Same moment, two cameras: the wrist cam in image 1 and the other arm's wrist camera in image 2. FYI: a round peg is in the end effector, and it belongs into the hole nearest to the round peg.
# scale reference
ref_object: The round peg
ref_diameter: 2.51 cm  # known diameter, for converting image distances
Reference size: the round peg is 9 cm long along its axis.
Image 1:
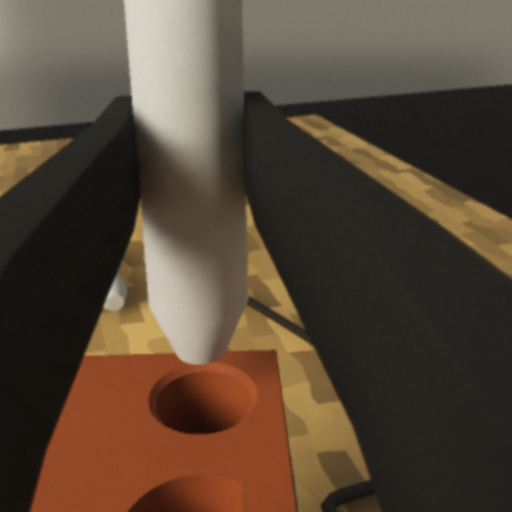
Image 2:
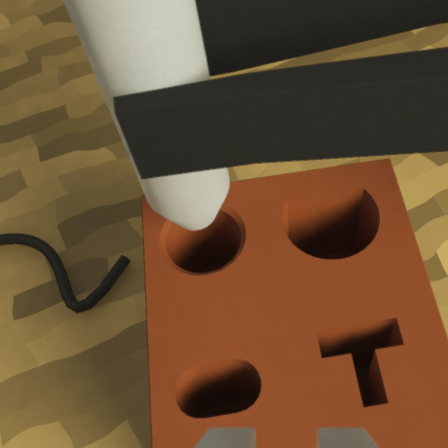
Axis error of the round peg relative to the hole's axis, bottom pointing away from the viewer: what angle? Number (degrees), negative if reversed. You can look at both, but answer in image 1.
0
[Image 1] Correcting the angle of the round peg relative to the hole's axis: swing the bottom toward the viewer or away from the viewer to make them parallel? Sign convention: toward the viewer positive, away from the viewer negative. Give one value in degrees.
0
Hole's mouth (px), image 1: (203,395)
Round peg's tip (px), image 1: (201,349)
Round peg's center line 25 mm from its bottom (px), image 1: (197,263)
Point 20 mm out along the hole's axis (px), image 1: (200,331)
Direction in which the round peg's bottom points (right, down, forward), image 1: [0.02, 0.94, 0.33]
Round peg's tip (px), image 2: (195,212)
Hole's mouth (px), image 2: (202,236)
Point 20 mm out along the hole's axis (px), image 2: (192,203)
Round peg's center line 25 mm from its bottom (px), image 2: (181,163)
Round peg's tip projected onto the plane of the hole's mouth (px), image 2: (202,236)
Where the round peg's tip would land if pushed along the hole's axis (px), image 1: (203,395)
